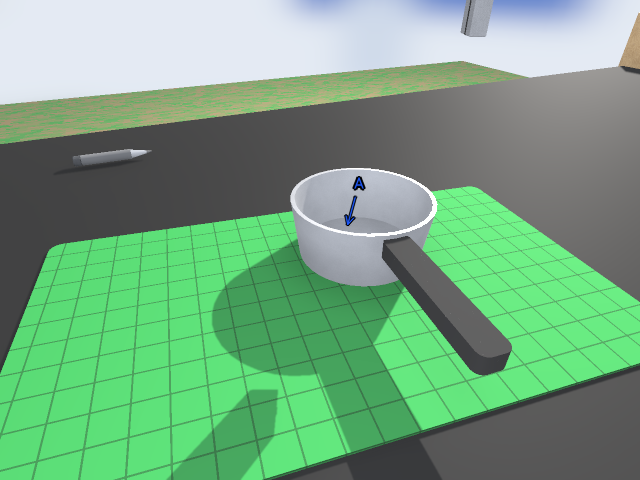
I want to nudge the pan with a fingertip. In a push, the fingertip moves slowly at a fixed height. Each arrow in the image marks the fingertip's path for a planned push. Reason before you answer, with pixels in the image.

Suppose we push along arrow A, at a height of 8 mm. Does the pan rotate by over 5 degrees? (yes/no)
Center of mass: [364, 234]
Path: [355, 197] to [347, 224]
Looking along the push, its line passes 19 mm right of the center of mass.
Pushing on the right turns it counterclockwise.
Answer: yes
